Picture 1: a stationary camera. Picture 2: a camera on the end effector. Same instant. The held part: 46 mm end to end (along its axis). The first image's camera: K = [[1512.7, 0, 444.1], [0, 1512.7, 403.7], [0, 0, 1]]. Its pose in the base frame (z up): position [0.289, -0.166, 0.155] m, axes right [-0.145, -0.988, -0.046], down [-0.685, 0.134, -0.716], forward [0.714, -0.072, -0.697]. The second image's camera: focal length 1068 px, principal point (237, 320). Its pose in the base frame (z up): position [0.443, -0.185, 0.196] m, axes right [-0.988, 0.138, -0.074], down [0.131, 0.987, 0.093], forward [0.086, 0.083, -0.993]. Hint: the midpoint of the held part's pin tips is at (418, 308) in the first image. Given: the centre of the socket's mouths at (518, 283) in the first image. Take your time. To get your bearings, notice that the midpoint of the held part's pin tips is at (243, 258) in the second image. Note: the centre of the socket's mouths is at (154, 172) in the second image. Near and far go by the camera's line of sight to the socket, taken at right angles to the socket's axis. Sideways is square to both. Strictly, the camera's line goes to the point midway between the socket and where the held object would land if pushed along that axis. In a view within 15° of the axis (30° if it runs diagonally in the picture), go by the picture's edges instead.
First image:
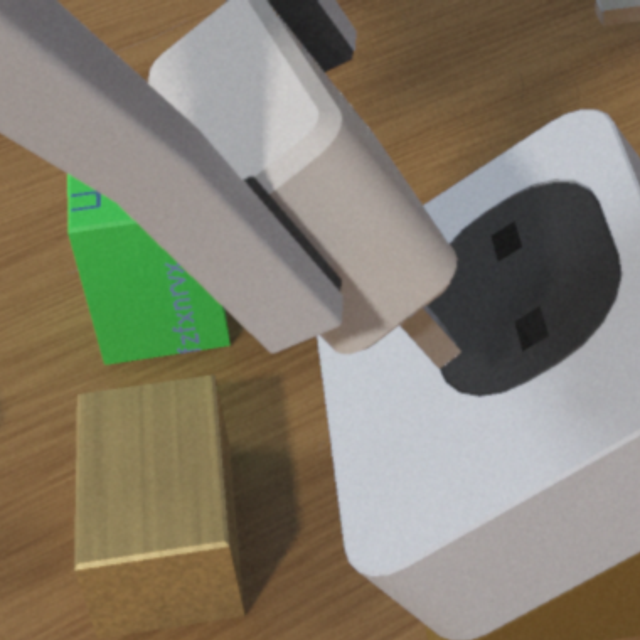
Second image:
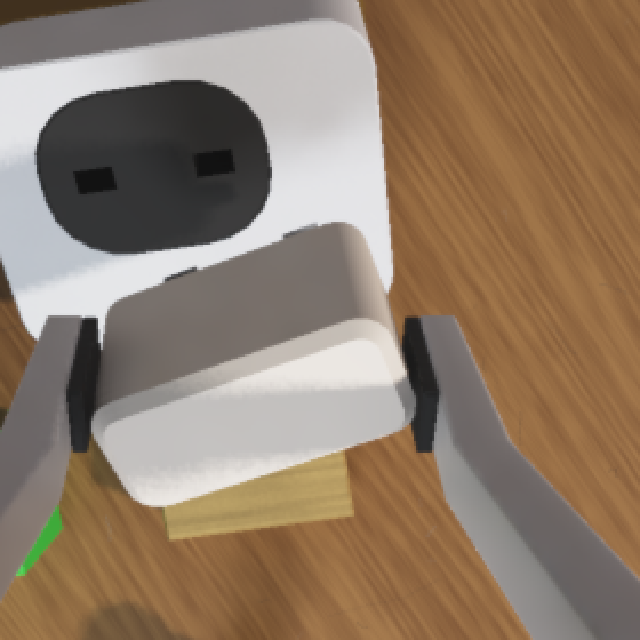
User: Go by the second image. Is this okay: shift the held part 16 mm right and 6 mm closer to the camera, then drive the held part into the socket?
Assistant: No. That move goes the wrong way. Tilt the held part's back end 3.6 degrees farther from the camera, pivoting on its tip. Roll it 12.8 degrees clockwise, as seen from its back end. Shift the held part 16 mm left and 6 mm closer to the camera. Then guide it straight in.
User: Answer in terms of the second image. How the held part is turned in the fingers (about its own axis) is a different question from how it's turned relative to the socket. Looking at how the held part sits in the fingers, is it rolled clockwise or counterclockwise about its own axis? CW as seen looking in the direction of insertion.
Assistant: counterclockwise
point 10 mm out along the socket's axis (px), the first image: (484, 245)
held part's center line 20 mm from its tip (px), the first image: (342, 222)
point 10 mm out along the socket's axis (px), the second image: (151, 199)
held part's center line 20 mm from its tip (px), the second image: (247, 321)
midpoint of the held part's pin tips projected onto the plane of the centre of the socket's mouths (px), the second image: (241, 205)
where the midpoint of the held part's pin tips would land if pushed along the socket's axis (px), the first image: (483, 375)
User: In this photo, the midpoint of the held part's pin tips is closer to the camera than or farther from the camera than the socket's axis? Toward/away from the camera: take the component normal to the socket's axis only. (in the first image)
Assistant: closer
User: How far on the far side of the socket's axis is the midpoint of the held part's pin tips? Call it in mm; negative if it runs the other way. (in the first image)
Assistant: -11
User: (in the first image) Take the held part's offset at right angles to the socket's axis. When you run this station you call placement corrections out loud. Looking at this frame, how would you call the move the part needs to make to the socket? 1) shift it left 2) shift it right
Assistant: 2
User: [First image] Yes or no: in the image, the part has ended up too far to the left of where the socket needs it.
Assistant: Yes
